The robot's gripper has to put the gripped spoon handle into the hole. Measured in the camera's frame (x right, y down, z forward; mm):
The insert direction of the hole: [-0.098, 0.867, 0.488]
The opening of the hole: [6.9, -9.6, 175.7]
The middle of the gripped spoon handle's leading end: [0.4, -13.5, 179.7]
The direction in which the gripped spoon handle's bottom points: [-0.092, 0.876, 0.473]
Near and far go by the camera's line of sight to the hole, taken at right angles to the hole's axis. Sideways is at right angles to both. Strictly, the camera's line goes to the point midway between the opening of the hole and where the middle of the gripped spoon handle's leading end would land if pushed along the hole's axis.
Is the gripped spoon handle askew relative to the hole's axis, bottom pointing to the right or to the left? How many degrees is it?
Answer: 0°
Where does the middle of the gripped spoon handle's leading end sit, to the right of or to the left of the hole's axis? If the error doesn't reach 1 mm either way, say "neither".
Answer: Left
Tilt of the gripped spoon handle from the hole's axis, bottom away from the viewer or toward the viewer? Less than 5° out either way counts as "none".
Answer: none
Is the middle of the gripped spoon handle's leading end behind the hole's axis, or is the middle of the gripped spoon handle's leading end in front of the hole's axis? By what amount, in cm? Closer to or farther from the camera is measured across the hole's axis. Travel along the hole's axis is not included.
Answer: Behind, 0.50 cm
